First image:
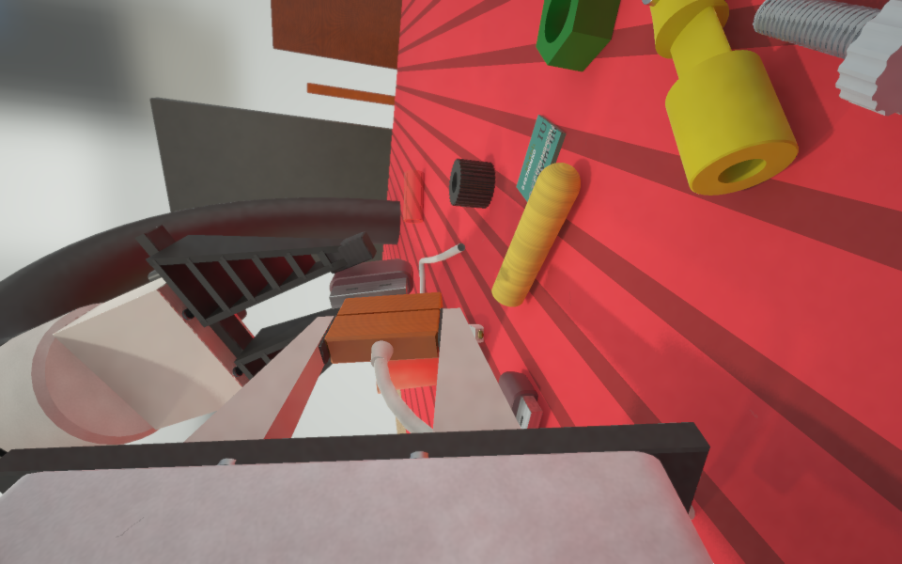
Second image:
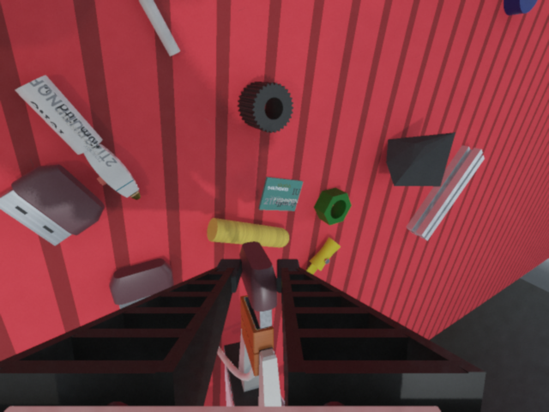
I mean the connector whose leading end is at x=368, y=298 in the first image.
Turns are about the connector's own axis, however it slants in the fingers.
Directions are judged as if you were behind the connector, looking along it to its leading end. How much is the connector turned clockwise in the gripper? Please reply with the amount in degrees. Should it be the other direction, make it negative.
-18
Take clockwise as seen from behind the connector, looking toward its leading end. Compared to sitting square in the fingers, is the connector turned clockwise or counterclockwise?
counterclockwise
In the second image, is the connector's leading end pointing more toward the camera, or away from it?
away
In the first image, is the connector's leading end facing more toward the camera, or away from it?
toward
